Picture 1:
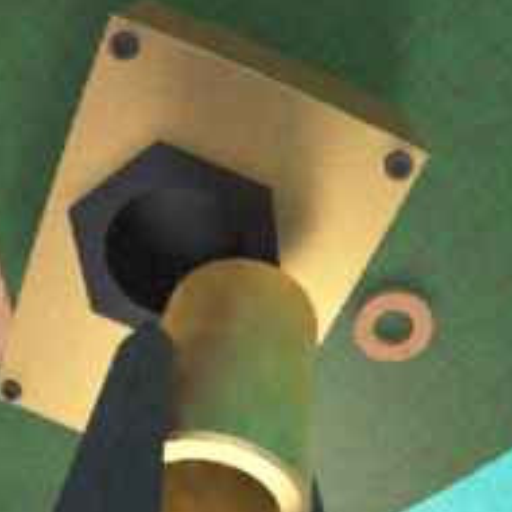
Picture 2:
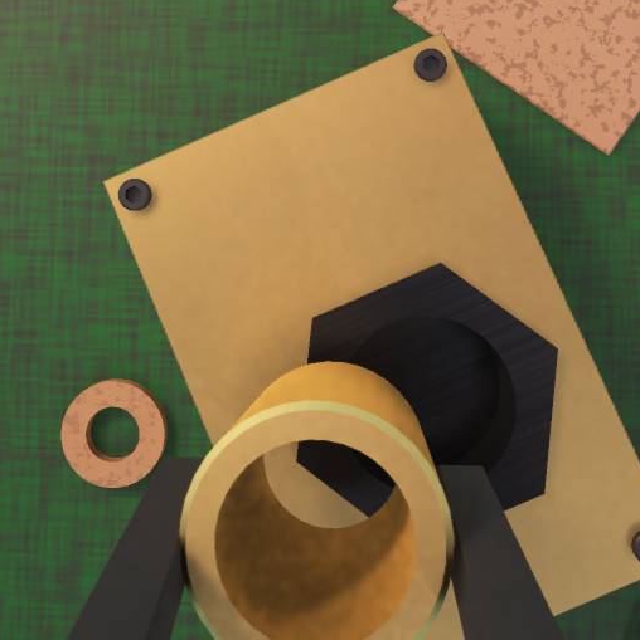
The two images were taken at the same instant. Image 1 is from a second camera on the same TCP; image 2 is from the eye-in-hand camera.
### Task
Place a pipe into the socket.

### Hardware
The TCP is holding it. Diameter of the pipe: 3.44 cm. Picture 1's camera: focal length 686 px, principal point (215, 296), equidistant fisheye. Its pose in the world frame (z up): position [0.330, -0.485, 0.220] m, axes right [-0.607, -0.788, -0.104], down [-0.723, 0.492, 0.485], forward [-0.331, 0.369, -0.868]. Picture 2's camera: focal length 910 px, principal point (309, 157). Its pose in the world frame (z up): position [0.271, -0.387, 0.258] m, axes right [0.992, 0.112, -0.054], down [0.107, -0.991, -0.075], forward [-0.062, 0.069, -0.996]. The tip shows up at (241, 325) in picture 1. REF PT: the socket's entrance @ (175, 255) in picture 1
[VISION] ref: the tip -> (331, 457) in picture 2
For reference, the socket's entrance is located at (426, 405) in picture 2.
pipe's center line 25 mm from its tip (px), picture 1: (227, 396)
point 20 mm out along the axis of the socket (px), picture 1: (160, 295)
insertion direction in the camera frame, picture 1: [0.10, -0.48, 0.87]
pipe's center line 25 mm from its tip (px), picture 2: (325, 488)
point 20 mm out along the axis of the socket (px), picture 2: (435, 427)
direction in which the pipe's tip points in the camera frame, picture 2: [0.06, 0.13, 0.99]
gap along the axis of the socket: 16.3 mm
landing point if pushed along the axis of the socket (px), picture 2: (334, 436)
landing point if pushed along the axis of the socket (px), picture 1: (246, 291)

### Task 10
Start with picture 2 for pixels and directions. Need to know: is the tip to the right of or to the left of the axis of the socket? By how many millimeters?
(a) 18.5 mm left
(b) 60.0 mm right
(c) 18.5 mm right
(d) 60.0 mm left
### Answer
a

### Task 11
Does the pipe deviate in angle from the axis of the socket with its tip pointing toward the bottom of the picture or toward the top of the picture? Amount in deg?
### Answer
down, 3°

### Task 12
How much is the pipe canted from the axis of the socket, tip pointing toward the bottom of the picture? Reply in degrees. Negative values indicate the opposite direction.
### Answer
3

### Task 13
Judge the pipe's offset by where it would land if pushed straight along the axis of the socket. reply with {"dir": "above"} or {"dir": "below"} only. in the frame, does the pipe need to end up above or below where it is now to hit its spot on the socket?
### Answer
{"dir": "above"}

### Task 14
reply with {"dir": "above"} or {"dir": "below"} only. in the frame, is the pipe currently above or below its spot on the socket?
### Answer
{"dir": "below"}
